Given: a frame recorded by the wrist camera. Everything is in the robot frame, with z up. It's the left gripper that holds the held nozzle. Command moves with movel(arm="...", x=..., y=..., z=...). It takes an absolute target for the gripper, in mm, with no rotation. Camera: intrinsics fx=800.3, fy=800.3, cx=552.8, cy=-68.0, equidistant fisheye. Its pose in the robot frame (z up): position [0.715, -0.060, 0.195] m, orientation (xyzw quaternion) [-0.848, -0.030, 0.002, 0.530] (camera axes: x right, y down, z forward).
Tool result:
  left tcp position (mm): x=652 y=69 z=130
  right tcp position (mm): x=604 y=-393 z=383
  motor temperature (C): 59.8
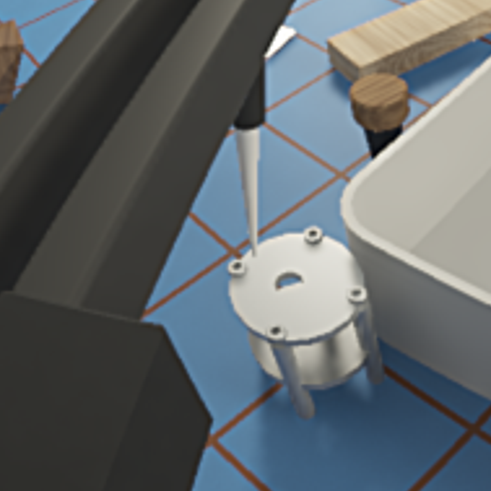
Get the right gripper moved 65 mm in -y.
movel(arm="right", x=604, y=-458, z=383)
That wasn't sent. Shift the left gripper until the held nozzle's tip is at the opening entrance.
movel(arm="left", x=657, y=72, z=117)
